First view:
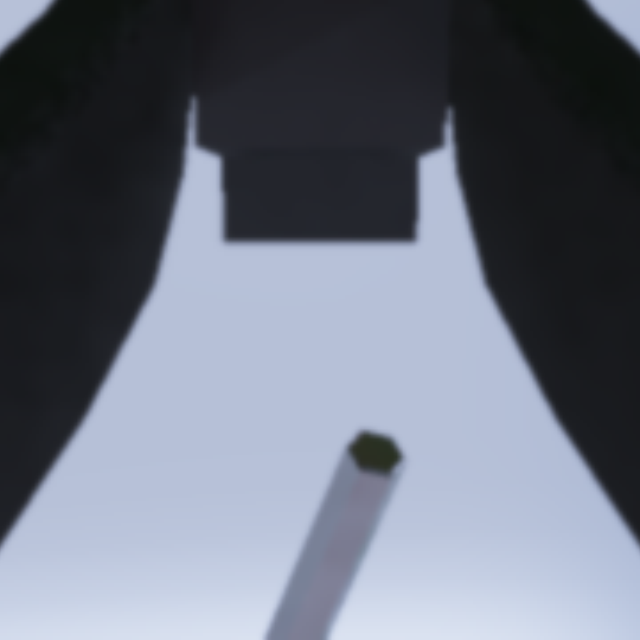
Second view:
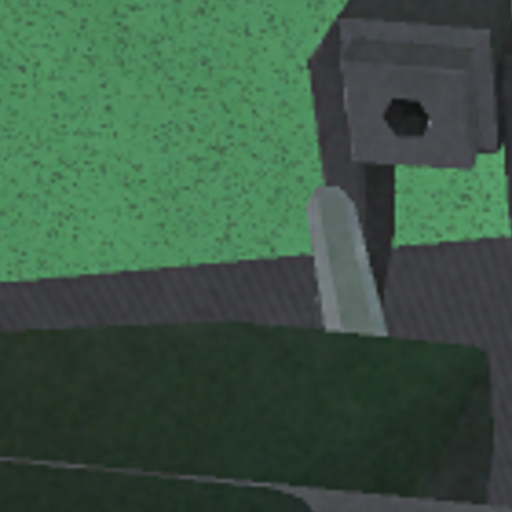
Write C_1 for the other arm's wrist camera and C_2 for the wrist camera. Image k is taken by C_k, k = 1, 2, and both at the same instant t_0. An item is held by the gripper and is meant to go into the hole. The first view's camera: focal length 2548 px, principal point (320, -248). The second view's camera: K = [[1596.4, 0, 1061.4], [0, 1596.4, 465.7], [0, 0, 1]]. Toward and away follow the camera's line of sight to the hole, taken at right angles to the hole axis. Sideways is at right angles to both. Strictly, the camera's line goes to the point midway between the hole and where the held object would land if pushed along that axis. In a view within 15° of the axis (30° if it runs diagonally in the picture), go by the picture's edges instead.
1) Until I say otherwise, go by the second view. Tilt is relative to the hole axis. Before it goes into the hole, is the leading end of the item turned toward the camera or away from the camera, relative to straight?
away
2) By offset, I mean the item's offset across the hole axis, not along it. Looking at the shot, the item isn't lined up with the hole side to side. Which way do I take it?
Right
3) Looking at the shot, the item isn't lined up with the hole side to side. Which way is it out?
Left
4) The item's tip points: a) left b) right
a
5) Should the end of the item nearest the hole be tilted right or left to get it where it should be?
right
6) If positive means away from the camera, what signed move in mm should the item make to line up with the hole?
-2.5 mm
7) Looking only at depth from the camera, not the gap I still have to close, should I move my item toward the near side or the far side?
Toward the near side.
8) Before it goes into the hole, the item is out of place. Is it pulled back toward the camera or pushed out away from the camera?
Pushed out
